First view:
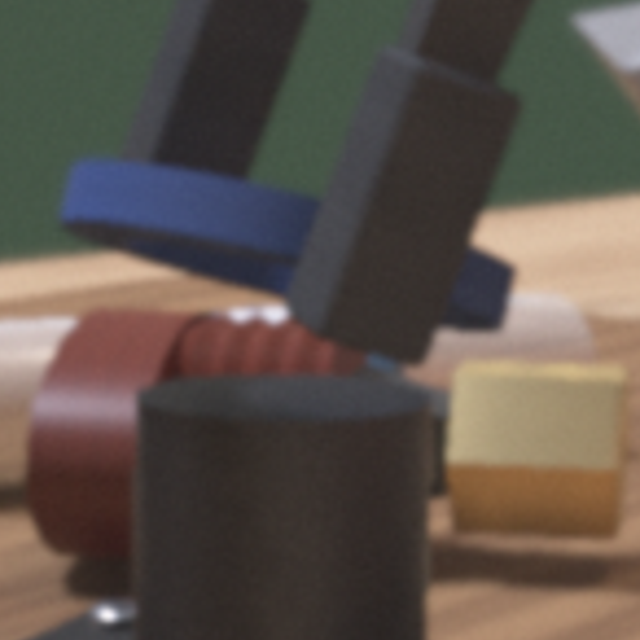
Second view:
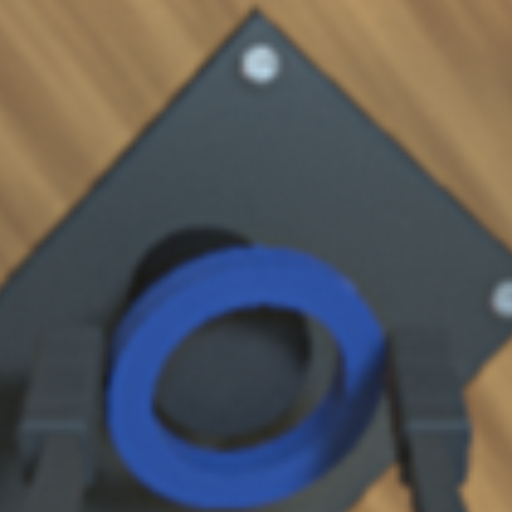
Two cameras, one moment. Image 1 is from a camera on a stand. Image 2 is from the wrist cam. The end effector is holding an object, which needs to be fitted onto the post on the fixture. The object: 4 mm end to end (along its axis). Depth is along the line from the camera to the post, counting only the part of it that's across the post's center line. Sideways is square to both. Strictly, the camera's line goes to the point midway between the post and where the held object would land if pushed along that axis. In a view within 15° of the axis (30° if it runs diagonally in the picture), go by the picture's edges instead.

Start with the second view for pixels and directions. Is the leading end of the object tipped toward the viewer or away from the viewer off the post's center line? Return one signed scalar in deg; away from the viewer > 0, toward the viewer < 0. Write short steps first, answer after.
If it were straight, the object would be seen about 18° from end-on
It's seen about 36° from end-on
Its tail end leans 36 - 18 = 18° away from the viewer, so its leading end points toward the viewer
Answer: -18
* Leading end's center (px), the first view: (281, 280)
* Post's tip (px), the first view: (283, 395)
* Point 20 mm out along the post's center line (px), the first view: (287, 119)
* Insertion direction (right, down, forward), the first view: [-0.02, 0.99, 0.10]
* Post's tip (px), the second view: (226, 352)
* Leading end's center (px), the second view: (241, 370)
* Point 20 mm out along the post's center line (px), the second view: (249, 402)
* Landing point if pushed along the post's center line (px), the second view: (232, 351)
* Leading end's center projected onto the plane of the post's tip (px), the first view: (279, 394)
